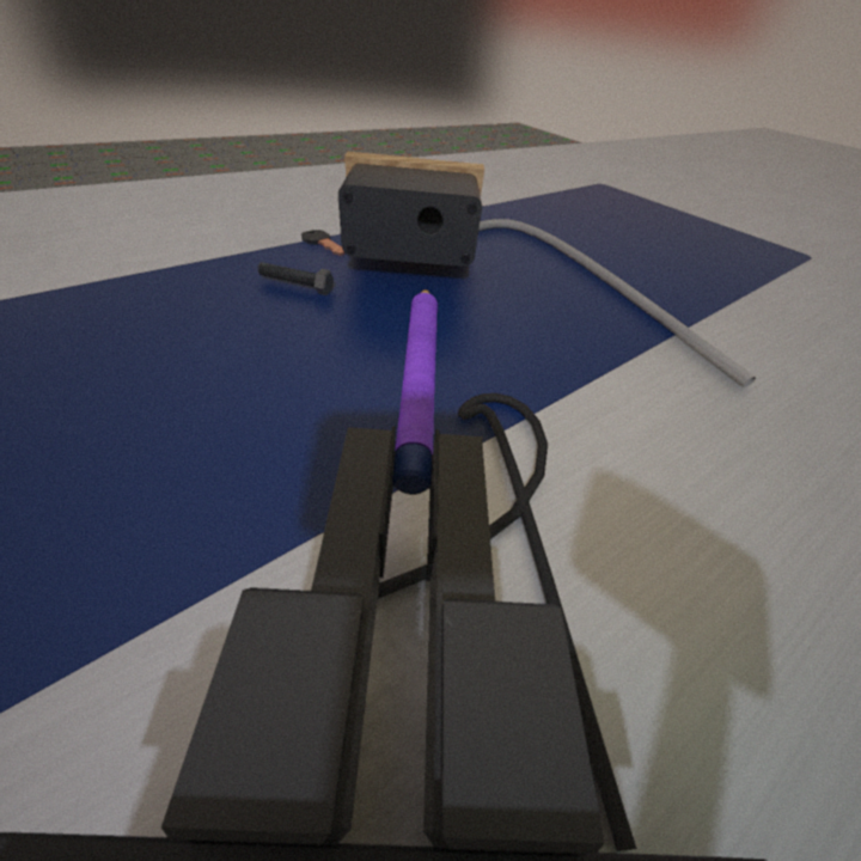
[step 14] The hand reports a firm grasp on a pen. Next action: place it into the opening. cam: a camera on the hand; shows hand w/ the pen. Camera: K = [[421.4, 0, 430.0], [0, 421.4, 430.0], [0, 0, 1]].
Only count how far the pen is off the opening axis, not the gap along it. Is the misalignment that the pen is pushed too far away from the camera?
Yes
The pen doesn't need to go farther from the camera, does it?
No, it doesn't.
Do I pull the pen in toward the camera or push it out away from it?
Pull it in toward the camera, 5 mm.
